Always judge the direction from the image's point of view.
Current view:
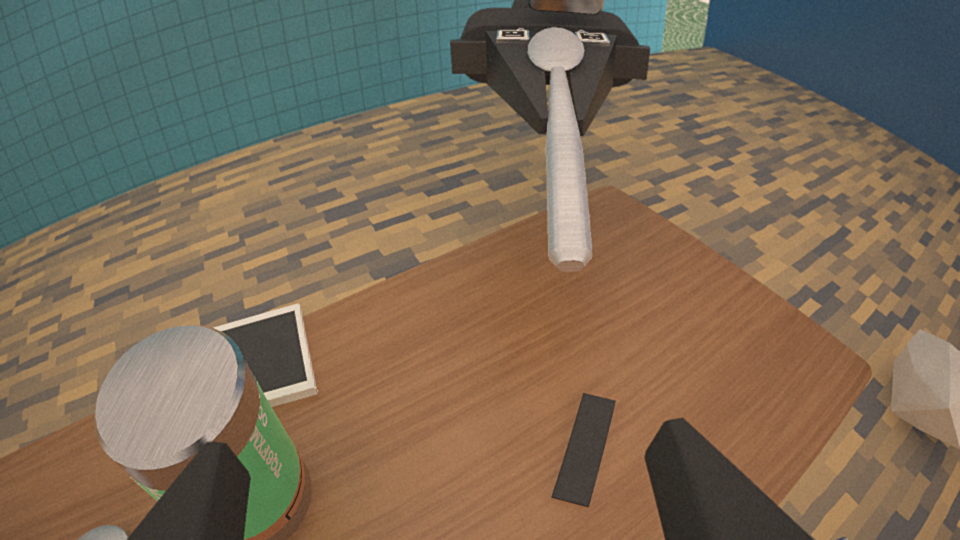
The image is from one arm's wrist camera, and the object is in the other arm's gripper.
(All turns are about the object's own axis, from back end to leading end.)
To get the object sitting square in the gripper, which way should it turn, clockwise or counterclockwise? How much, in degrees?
5° clockwise
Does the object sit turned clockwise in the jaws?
no
